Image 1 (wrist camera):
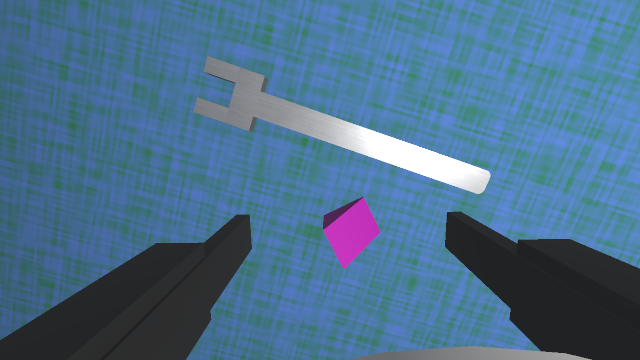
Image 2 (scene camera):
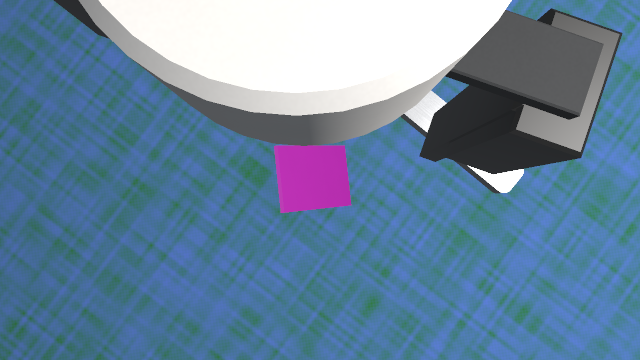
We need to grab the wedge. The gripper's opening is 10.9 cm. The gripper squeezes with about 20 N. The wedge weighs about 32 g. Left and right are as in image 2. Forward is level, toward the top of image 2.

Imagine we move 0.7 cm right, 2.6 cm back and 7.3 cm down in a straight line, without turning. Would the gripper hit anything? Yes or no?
No
